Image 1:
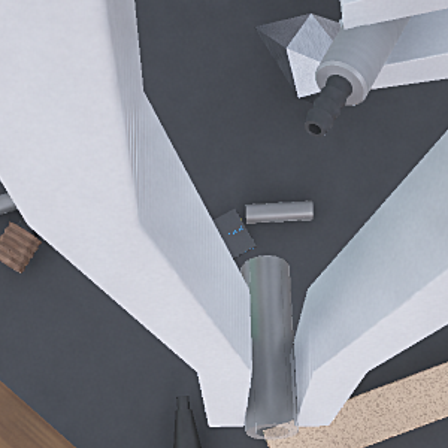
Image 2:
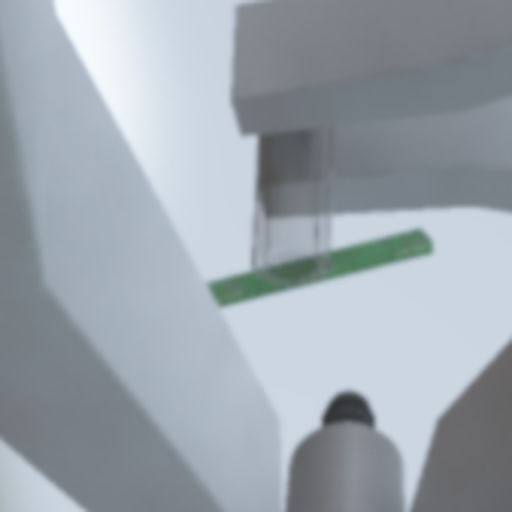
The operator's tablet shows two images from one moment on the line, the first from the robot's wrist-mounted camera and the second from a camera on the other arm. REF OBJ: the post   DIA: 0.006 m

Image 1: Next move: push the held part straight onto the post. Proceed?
No. Tilt the held part's back end 27° left and 10° farther from the camera, pivoting on its leading end. Shift the held part 5.4 mm left and 6.4 mm closer to the camera. Then slide it straight on.
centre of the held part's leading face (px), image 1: [265, 267]
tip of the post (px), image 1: [314, 129]
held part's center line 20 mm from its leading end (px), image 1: [269, 356]
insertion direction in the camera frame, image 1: [0.47, -0.84, 0.27]
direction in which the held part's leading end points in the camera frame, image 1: [-0.01, -0.93, 0.37]
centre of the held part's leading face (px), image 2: [290, 266]
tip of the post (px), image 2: [348, 408]
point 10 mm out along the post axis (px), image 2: [350, 364]
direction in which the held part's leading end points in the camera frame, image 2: [-0.05, 0.93, -0.37]
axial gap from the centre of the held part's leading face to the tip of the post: 29.7 mm
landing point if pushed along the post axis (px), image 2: [277, 384]
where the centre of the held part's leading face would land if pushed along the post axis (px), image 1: [327, 157]
